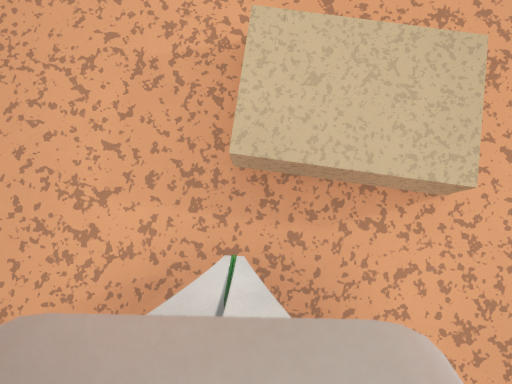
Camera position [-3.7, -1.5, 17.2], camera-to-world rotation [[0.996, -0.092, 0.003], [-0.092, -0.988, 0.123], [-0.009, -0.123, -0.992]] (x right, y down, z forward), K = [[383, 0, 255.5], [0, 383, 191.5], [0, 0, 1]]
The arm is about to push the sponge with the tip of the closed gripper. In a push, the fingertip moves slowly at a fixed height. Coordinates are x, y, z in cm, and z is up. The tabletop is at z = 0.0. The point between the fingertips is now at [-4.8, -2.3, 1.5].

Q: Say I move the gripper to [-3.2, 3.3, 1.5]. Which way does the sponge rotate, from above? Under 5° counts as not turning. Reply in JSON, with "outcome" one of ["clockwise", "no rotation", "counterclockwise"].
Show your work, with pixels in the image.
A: The push goes from [234, 260] to [260, 122].
In the image, it goes mostly up.
The center of mass is at [352, 104].
The push's line passes left of the center of mass.
Pushing up, left of the center of mass, turns it clockwise.
Answer: {"outcome": "clockwise"}
